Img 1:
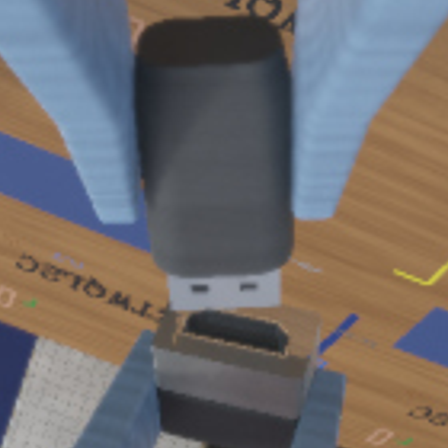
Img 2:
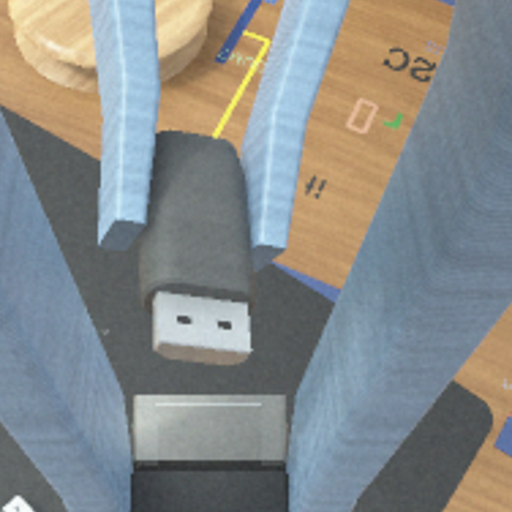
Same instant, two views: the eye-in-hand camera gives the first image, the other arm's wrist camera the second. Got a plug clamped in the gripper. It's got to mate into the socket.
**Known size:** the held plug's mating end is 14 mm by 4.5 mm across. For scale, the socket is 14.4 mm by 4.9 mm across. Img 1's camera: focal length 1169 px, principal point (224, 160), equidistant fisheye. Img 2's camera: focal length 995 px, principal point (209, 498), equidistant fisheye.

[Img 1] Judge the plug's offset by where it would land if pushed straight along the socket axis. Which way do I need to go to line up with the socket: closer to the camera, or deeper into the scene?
Deeper into the scene.
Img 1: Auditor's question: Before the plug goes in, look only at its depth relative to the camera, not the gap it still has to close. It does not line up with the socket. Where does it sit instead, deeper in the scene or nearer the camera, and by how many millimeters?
Nearer the camera, 1 mm
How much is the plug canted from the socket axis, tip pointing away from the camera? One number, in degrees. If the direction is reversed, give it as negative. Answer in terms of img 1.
-4
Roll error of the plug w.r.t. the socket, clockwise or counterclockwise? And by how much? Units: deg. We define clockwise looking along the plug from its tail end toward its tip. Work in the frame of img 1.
17° counterclockwise
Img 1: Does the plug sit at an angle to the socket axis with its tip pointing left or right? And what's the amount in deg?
2° right
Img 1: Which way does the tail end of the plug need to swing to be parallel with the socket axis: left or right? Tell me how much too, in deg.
2° right
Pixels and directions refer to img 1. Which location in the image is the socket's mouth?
(237, 329)
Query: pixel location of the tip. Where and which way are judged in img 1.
(225, 296)
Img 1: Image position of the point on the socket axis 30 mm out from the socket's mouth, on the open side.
(236, 177)
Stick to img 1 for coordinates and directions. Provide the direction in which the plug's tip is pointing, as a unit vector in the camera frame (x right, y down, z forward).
[0.04, 0.75, 0.66]
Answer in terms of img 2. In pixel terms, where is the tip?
(201, 355)
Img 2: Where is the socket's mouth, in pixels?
(209, 412)
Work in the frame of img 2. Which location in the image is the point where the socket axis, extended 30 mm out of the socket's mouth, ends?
(209, 241)
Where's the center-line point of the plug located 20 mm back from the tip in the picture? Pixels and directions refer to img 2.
(195, 247)
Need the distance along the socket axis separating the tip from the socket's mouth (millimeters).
9
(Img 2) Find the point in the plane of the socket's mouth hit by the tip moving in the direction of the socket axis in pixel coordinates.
(201, 408)
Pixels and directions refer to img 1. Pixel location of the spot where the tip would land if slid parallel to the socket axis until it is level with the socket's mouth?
(226, 335)
